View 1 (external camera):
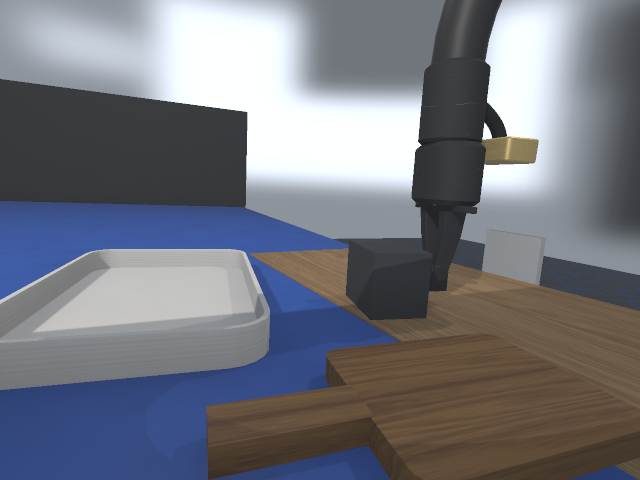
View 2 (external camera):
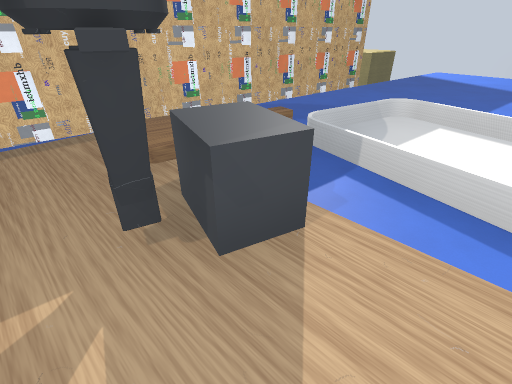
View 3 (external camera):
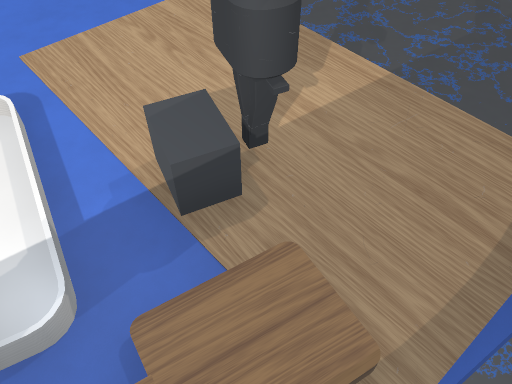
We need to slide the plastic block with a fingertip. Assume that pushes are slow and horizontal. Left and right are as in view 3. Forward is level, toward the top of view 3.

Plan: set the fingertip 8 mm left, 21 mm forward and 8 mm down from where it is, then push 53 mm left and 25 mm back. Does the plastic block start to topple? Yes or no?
No
